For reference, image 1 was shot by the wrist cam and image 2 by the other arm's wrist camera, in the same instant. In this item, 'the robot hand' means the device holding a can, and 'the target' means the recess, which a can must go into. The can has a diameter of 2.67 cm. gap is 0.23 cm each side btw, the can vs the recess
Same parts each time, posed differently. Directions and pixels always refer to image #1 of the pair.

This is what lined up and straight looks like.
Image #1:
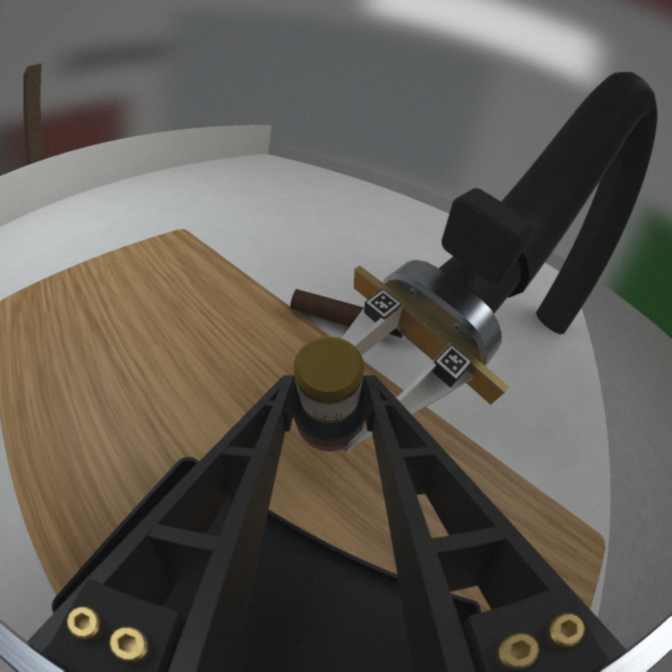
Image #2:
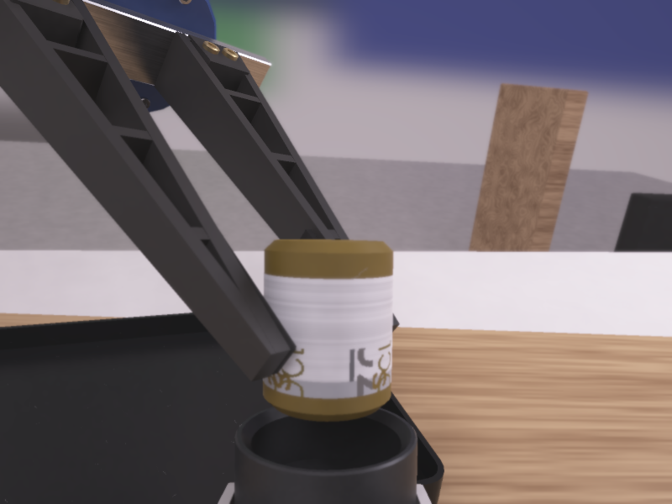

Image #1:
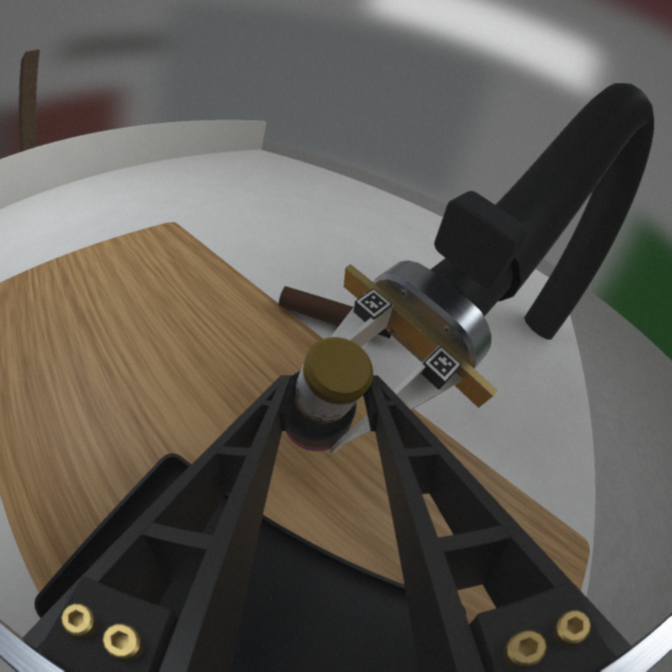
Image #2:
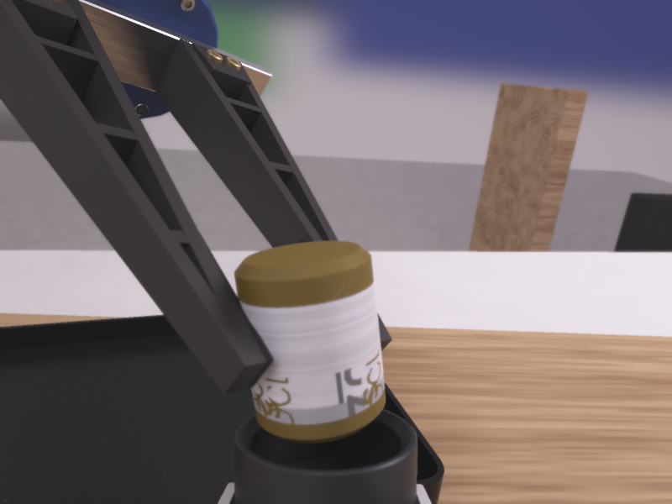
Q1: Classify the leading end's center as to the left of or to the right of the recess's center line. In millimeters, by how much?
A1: Right, 2.0 mm
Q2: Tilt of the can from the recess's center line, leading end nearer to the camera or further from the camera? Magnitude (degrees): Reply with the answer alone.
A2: Nearer, 1 degree
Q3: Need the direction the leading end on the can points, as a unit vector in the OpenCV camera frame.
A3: [-0.25, 0.54, 0.81]
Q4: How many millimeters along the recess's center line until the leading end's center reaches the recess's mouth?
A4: 4.6 mm

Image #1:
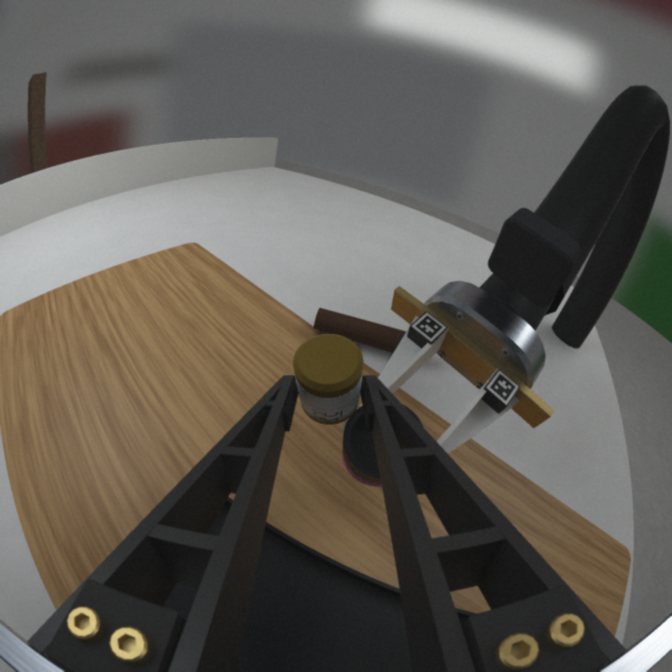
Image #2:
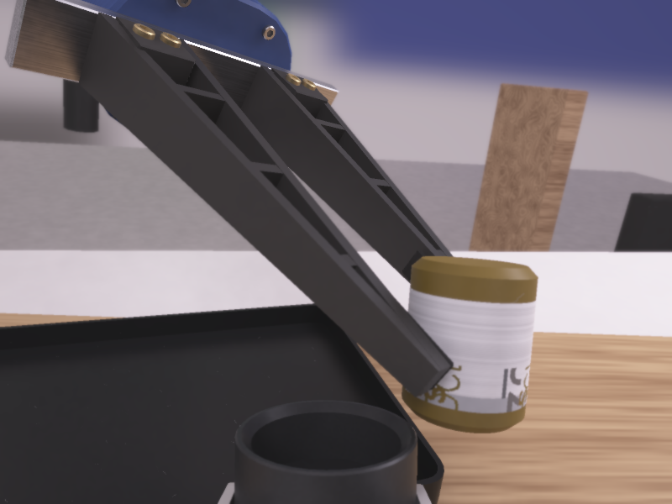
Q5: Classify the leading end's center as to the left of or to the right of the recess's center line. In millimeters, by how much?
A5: Left, 28.0 mm
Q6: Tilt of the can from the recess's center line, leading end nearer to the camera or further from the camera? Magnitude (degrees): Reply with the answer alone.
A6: Nearer, 3 degrees
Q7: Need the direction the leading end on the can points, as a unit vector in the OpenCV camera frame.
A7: [0.01, 0.64, 0.77]
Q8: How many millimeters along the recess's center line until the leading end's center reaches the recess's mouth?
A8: 2.0 mm

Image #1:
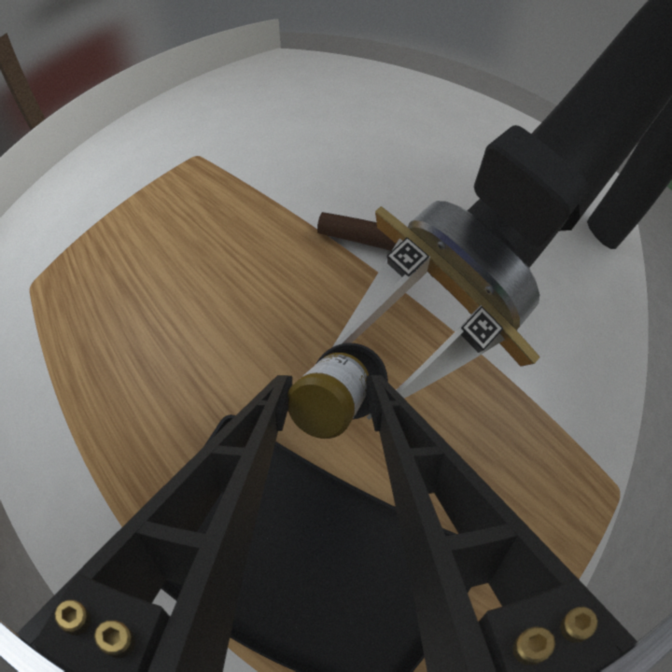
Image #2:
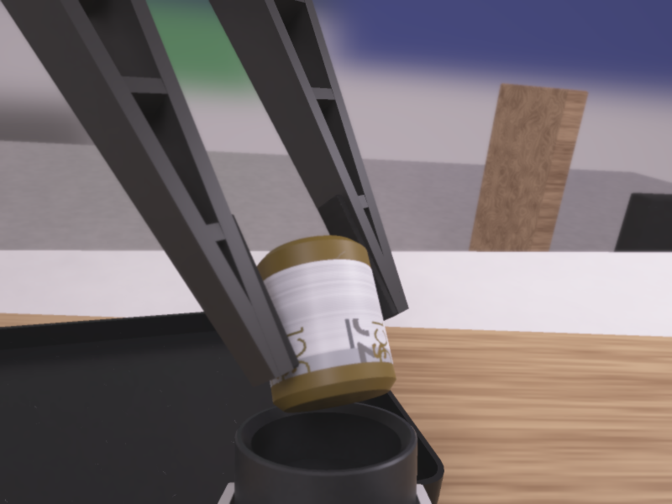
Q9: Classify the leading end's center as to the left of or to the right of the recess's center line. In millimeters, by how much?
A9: Left, 2.0 mm
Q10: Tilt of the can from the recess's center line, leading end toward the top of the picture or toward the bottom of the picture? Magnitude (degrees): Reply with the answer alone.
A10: Up, 25 degrees
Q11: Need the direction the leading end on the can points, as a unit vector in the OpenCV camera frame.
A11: [0.34, -0.25, 0.91]
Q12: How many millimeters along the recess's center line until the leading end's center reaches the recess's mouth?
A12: 5.8 mm
